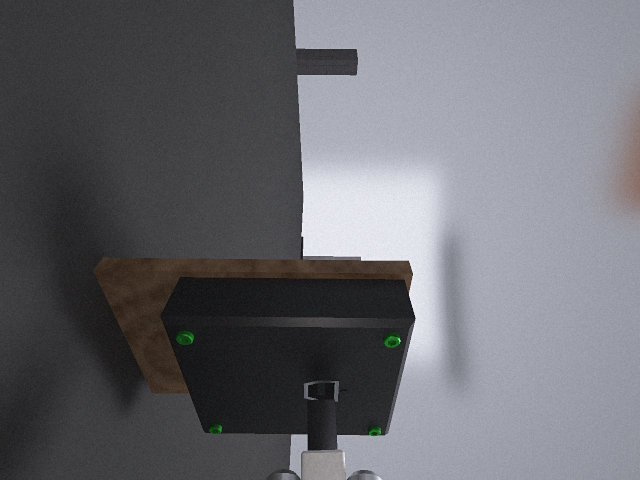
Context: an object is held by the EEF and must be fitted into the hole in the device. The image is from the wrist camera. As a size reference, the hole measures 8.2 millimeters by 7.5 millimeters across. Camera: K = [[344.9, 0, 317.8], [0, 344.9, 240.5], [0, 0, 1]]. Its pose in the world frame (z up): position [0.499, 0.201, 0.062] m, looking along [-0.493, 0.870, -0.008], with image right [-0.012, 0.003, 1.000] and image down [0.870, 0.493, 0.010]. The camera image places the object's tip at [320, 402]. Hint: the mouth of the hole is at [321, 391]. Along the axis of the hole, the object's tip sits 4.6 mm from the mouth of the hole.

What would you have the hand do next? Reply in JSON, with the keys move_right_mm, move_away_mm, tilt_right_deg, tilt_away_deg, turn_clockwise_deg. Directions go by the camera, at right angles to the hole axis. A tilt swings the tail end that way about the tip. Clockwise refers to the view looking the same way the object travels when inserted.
{"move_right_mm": 0.1, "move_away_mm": 1.9, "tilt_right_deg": -2, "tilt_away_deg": -15, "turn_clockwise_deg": 1}
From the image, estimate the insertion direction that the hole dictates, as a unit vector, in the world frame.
[-0.90, 0.43, 0.00]
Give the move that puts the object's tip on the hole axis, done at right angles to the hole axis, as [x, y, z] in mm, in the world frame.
[0.8, 1.7, 0.1]
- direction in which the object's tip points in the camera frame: [-0.03, -0.77, 0.64]
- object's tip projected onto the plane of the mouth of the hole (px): [321, 387]
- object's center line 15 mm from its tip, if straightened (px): [320, 463]
